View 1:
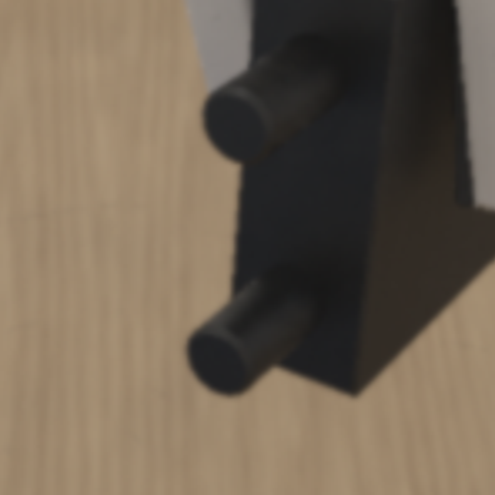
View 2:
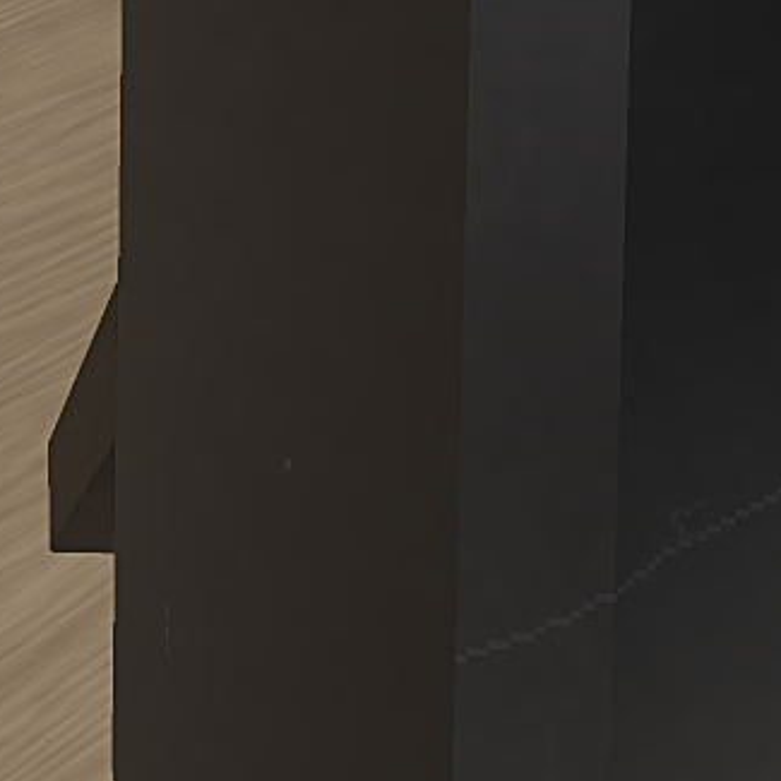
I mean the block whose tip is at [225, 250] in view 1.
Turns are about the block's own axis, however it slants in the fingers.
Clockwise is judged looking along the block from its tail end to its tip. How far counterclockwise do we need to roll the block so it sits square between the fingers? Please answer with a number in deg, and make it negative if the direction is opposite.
-9
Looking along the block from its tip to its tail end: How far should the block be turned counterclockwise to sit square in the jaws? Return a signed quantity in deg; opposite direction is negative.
9
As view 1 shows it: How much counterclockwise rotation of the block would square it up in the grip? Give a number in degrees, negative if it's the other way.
9
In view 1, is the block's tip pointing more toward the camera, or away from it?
Toward
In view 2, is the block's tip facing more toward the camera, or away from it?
Away
